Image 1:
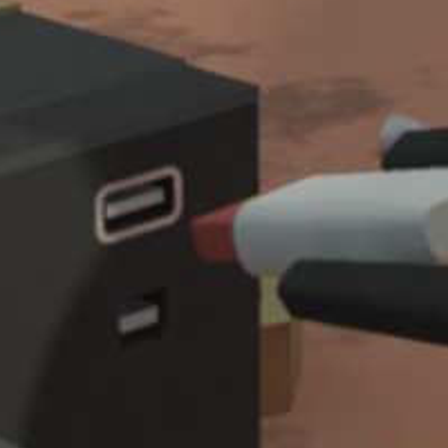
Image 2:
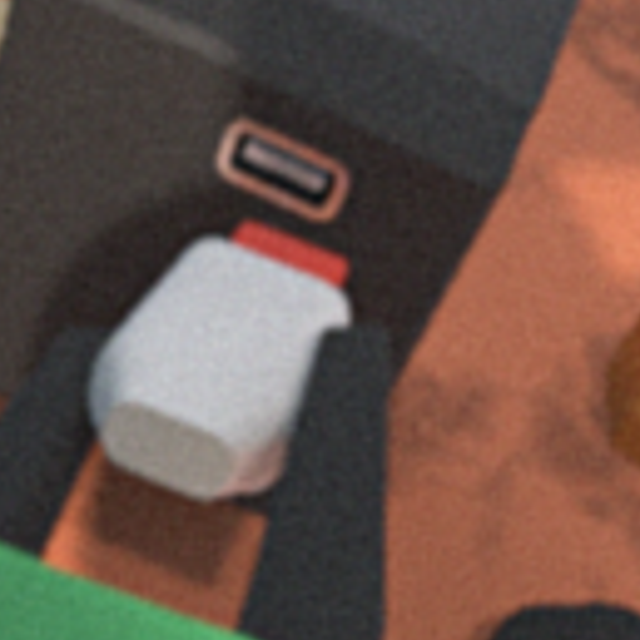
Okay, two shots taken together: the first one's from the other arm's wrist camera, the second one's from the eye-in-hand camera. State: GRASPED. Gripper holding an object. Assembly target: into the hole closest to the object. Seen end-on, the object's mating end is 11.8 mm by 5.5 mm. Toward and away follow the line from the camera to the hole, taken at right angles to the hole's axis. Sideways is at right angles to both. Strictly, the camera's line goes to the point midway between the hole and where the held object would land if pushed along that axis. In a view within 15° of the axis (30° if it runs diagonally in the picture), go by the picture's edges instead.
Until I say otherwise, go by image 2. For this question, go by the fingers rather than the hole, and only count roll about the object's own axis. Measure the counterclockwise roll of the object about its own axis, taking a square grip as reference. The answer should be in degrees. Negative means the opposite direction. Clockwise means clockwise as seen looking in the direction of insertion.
-23

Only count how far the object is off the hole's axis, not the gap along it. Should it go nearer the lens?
Yes

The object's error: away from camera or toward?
Away from the camera.

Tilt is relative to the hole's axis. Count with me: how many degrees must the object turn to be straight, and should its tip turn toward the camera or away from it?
17 degrees, toward the camera.

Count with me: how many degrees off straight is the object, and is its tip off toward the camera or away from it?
17 degrees, away from the camera.
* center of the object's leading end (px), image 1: (228, 228)
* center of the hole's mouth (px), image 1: (139, 204)
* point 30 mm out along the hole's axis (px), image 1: (295, 267)
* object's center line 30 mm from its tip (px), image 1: (389, 224)
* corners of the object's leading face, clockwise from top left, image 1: (188, 221), (258, 194), (268, 234), (199, 262)
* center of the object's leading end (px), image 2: (289, 263)
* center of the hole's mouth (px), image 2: (282, 170)
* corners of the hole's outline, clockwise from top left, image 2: (239, 126), (341, 174), (324, 214), (224, 167)
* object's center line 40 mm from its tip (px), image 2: (172, 442)
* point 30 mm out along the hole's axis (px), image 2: (180, 341)
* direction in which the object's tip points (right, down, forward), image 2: [0.06, -0.43, 0.90]
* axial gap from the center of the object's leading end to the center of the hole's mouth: 11.7 mm
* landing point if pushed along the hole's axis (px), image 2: (322, 201)
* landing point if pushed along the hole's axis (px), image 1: (171, 205)
